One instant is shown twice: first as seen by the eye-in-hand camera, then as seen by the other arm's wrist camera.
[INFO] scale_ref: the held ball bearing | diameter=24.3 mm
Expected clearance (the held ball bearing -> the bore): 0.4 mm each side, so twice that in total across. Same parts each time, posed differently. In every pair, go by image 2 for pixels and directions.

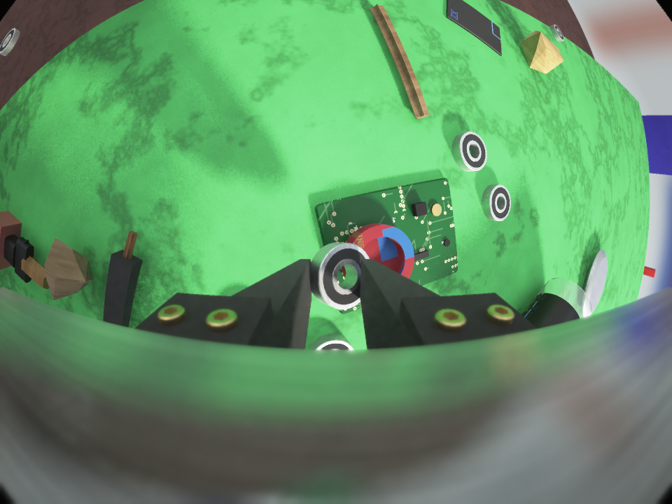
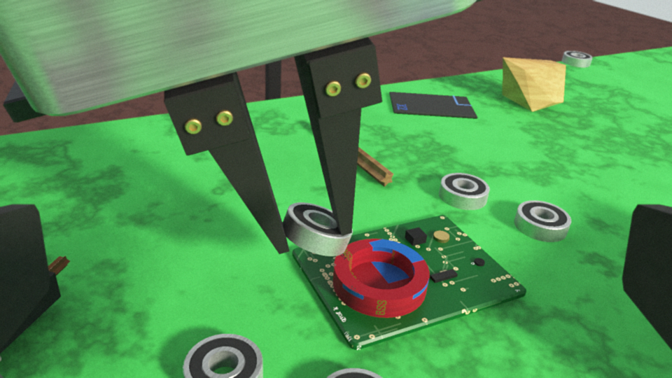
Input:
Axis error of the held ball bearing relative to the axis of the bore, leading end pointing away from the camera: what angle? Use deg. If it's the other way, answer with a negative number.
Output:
-11.7

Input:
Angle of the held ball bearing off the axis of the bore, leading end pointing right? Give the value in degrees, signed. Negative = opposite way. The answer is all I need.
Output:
-16.1

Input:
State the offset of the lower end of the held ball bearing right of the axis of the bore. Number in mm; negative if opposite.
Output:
-26.0

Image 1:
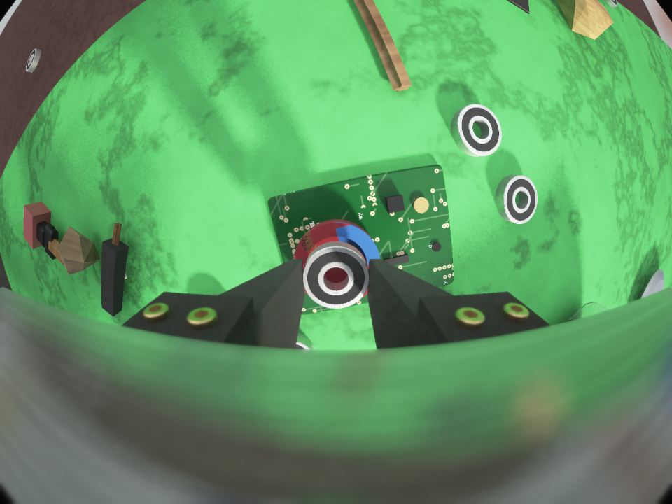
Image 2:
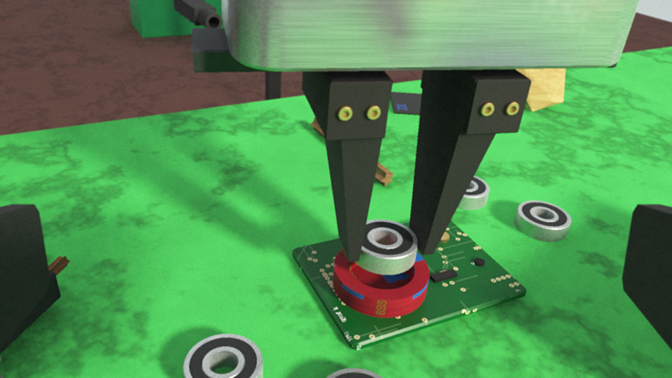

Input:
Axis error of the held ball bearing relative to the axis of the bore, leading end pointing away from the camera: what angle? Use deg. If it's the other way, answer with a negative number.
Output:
0.0

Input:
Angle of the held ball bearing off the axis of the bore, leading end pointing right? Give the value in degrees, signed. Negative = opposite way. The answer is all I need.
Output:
0.0

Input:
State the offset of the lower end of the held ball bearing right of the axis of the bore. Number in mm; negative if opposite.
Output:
-0.3

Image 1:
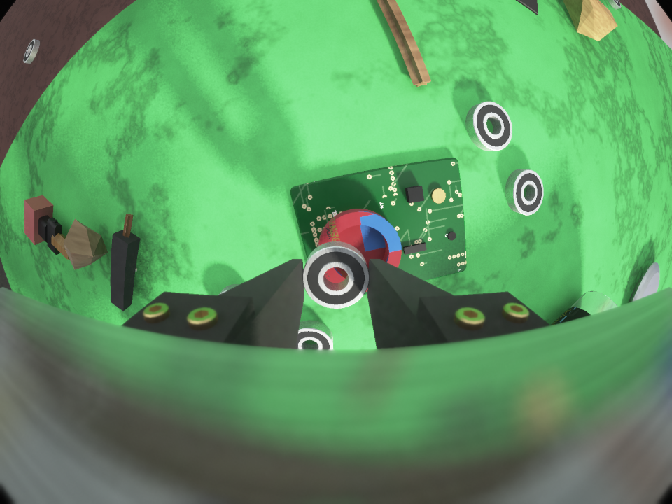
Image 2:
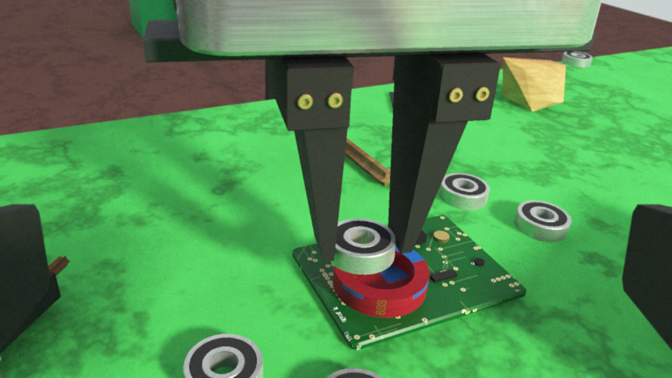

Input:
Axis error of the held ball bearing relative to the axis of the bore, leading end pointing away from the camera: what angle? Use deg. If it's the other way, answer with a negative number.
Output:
-1.5

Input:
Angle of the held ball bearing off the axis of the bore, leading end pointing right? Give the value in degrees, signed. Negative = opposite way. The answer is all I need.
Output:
1.8

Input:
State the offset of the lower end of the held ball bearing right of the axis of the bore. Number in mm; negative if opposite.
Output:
-8.4
